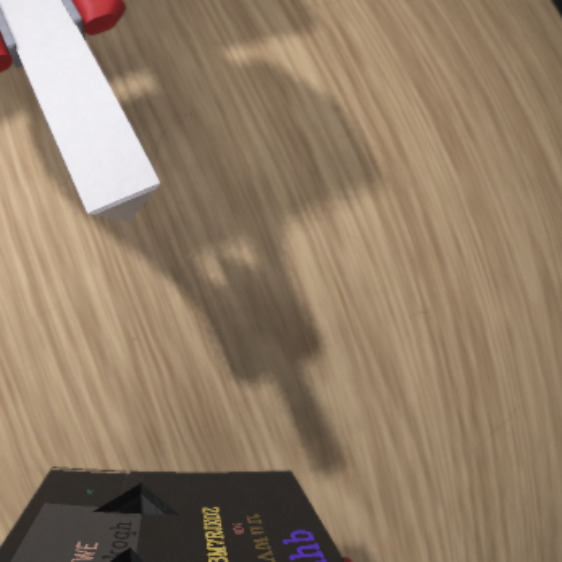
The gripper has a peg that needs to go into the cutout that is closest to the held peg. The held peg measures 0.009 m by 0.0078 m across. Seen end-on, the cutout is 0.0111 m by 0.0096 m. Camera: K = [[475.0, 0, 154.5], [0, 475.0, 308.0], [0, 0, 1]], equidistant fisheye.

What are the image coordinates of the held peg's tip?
[126, 208]

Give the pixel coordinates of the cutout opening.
[137, 502]

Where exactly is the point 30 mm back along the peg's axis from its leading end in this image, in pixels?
[46, 41]

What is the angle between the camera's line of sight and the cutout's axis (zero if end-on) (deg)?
63°

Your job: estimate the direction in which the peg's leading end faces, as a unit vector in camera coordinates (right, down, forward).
[0.41, 0.90, -0.17]

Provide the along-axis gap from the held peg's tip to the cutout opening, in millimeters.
37.5 mm

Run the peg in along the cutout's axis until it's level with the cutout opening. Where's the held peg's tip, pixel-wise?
[127, 508]

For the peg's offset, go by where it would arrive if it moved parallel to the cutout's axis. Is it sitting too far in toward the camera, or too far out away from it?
Too far in toward the camera

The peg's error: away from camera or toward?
Toward the camera.

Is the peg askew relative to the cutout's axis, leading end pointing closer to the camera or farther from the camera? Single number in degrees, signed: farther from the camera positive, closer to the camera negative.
-15

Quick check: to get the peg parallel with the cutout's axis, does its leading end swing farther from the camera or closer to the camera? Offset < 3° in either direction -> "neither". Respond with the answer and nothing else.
Farther

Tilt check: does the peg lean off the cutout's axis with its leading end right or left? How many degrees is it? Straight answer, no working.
Right, 24°

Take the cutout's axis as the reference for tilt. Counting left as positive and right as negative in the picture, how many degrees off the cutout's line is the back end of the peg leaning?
24°

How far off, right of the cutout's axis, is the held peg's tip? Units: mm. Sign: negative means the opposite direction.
-1.4

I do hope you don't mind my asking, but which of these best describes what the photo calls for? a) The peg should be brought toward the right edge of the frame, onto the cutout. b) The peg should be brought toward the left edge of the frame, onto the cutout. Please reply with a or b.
a

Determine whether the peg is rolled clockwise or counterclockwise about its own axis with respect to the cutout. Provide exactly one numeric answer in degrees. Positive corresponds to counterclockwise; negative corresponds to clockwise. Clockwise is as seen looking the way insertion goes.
5

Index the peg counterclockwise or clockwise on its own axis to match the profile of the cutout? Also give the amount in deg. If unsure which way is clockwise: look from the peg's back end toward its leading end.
Clockwise, 5°
